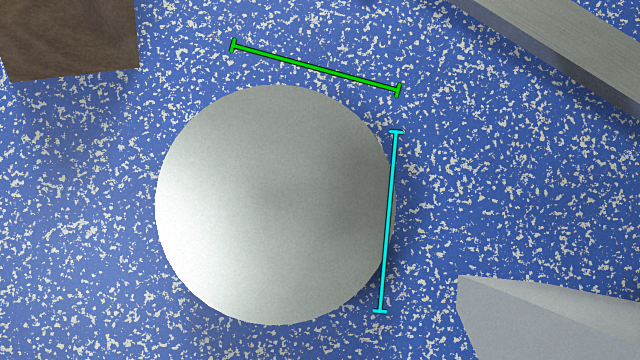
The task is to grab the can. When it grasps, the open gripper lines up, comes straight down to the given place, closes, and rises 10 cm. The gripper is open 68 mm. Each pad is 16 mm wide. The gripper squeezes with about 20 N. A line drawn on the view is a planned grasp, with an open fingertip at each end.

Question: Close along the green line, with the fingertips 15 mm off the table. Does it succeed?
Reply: No
